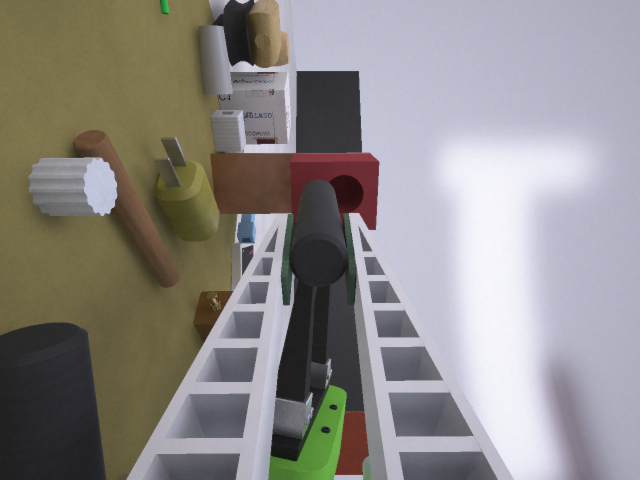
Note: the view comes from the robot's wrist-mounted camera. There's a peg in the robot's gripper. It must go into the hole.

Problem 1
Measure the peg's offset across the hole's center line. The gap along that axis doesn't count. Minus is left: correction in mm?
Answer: 15.5 mm
